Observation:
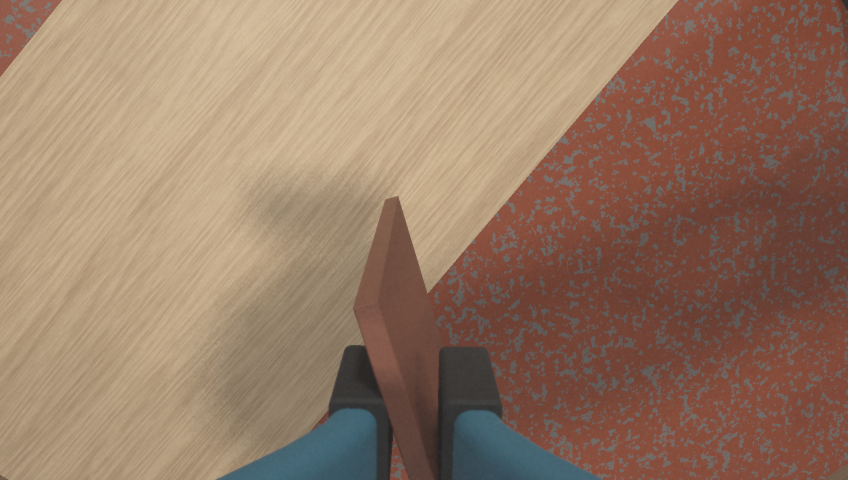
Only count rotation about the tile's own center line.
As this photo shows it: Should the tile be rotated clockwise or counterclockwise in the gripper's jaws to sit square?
clockwise
